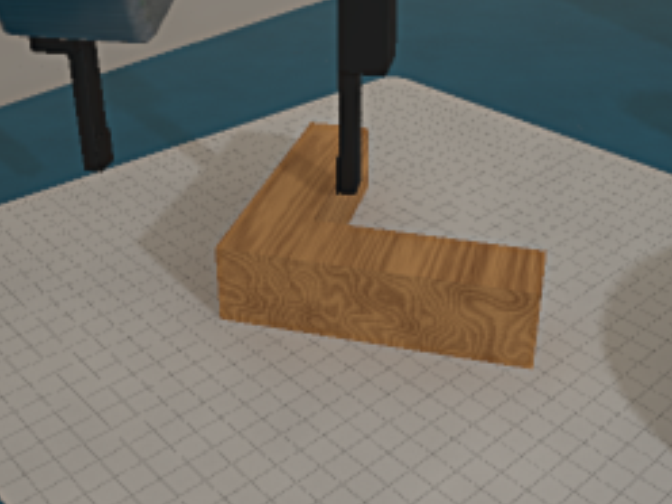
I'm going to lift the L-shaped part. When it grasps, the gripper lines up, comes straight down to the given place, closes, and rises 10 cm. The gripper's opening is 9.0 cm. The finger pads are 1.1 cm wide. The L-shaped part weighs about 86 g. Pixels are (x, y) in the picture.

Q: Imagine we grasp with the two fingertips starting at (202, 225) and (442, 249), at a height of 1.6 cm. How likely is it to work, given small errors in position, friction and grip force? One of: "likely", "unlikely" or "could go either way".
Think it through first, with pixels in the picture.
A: Way in: clear.
The fingers overlap it by 1.3 cm from their tips.
Width at the pads: 2.5 cm
Once gripped, the pads press on it head-on.
Weight: about 86 g
Center of mass: (347, 243), 2.2 cm horizontally from the middle of where it's gripped
The pads can hold that.
Answer: likely
